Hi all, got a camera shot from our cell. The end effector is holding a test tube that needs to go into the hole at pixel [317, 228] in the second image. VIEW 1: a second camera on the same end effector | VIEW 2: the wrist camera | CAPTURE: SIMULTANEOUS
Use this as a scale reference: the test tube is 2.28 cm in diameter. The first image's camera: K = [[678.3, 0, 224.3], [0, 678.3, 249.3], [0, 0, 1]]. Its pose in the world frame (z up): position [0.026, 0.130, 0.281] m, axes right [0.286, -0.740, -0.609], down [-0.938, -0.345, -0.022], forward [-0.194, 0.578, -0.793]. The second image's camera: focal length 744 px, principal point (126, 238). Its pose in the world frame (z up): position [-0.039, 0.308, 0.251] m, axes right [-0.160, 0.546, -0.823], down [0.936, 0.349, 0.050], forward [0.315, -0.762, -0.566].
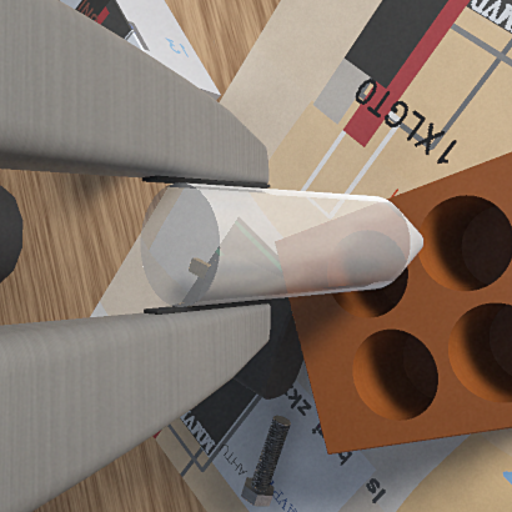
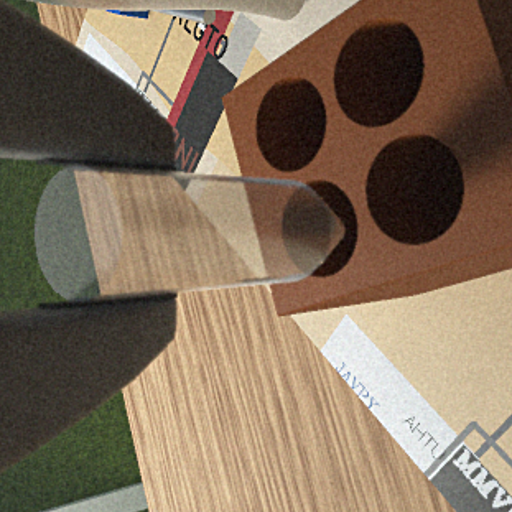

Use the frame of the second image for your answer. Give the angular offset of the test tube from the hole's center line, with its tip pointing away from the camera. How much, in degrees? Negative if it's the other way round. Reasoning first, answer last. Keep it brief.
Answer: If it were straight, the test tube would be seen about 40° from end-on
It's seen about 31° from end-on
Its rear end leans 40 - 31 = 9° toward the camera, so its tip points away from the camera
Answer: +9

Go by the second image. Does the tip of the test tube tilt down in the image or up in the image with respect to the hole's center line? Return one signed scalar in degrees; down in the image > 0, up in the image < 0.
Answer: +2

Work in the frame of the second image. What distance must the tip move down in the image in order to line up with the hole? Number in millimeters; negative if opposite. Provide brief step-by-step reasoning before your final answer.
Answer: Tip at (334, 230), hole at (317, 228)
Gap along the axis ≈ 6.7 mm
Pushed straight in, it lands at (352, 229)
Its miss has a component of 2.6 px down in the image
Scale that way ≈ 3.95 px/mm
Offset = 2.6 / 3.95 = 0.7 mm
Answer: -0.7

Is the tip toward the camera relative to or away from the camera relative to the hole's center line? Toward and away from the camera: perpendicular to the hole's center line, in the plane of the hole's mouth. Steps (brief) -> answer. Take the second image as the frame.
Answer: The second image: tip at (334, 230), hole at (317, 228)
The first image: tip at (413, 242), hole at (463, 243)
Let g be the gap along the axis, d the offset away from the second image's camera, and s the offset downward in the second image
s ≈ 0.7 mm
In the second image it looks -3.9 mm out along the axis: 0.66 g + 0.75 d = -3.9
In the first image it looks 12.5 mm out along the axis: 0.31 g - 0.94 d + 0.13 s = 12.5
Solving: g = 6.6 mm, d = -11.0 mm
Answer: Toward
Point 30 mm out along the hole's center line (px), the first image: (420, 239)
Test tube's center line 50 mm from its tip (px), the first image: (289, 243)
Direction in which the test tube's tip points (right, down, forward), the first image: [0.73, -0.01, 0.69]
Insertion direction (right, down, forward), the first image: [0.61, 0.02, 0.79]
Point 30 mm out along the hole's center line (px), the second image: (231, 234)
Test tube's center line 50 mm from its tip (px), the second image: (198, 231)
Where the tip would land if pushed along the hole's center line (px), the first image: (423, 242)
